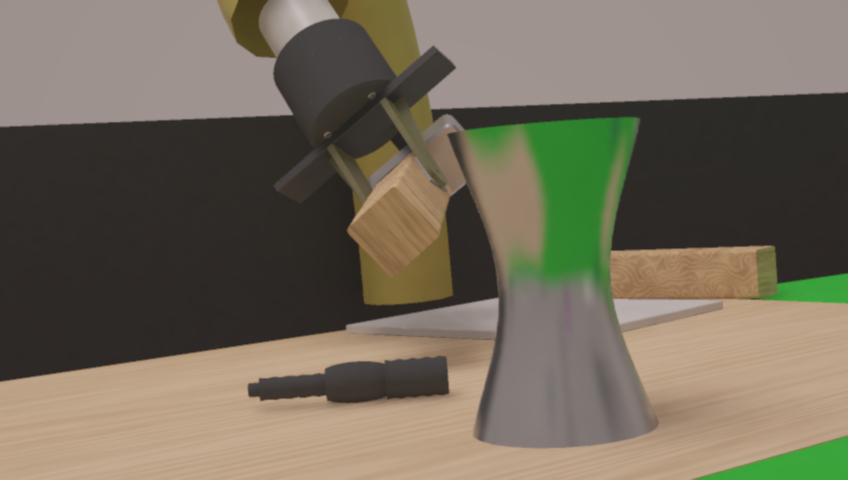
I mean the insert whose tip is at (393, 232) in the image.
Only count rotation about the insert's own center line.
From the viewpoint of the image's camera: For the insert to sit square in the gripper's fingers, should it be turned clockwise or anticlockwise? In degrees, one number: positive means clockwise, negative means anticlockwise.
2
